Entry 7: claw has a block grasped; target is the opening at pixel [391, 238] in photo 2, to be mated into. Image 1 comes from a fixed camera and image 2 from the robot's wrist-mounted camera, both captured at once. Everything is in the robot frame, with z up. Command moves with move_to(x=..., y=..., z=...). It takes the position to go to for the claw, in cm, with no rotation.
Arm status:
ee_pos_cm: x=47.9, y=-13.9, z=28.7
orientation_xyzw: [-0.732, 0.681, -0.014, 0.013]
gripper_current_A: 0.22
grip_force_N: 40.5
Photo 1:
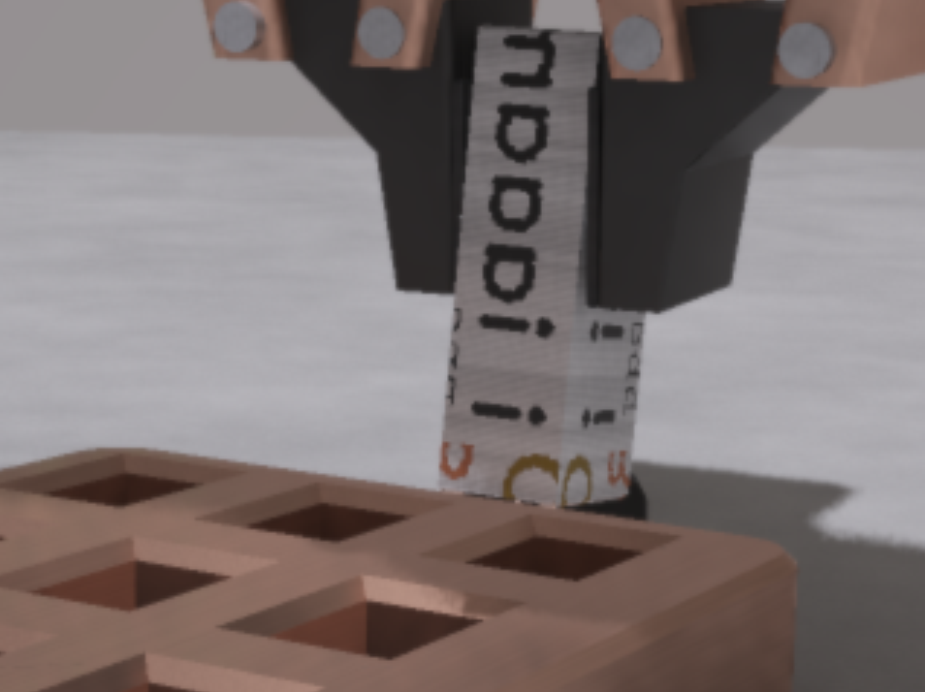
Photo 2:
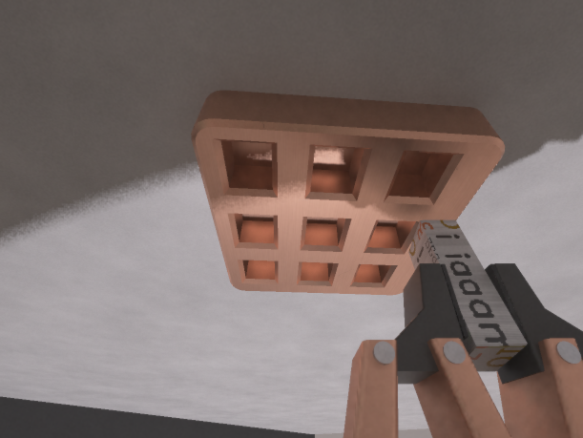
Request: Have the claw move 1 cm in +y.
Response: move_to(x=47.9, y=-12.9, z=28.7)
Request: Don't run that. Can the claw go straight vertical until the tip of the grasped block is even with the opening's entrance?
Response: move_to(x=47.9, y=-13.9, z=27.8)
